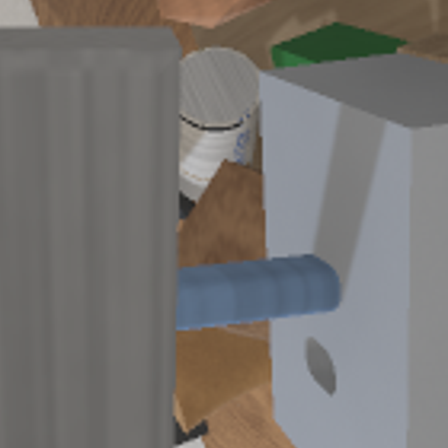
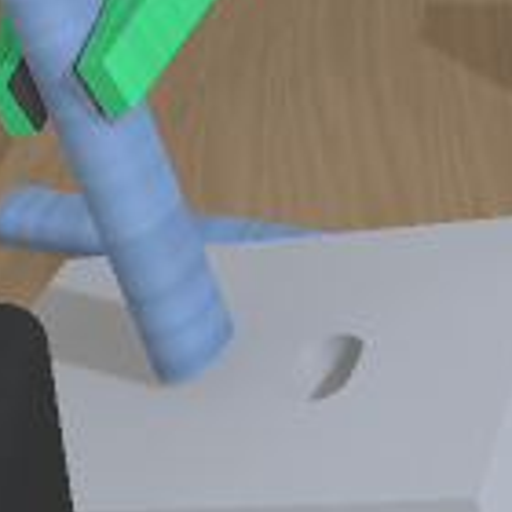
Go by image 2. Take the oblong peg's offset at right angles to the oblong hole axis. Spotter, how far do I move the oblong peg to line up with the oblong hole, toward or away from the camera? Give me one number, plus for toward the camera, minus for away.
+10 mm
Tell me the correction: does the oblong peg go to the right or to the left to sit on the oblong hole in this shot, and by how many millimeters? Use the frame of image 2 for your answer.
To the right, 12 millimeters
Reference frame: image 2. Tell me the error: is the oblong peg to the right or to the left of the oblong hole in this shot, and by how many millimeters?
To the left, 12 millimeters
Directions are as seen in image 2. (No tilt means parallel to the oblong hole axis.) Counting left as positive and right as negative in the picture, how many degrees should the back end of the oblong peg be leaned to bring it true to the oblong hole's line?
-2°
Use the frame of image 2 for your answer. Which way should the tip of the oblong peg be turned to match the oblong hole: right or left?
Left
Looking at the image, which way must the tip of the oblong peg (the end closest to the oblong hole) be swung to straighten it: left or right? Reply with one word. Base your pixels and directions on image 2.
left
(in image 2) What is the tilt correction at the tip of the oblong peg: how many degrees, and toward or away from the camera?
7° away from the camera
